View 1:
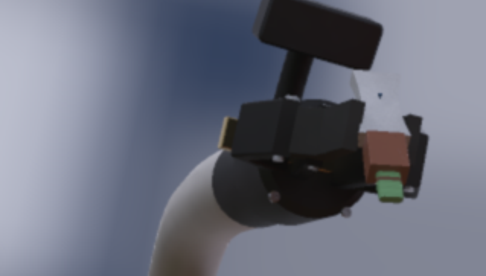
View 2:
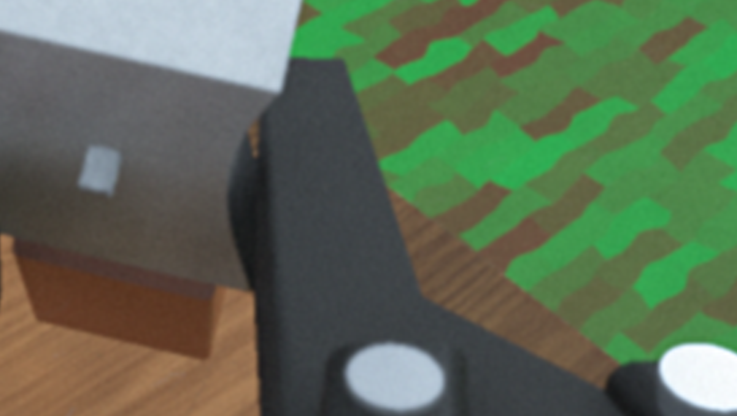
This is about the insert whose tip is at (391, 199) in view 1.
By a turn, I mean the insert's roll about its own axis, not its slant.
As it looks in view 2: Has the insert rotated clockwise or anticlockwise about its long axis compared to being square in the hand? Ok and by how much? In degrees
13 degrees clockwise

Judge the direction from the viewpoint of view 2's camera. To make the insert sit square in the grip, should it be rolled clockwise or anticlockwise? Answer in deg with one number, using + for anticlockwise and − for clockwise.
13

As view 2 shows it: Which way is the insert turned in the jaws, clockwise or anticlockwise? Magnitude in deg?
13 degrees clockwise
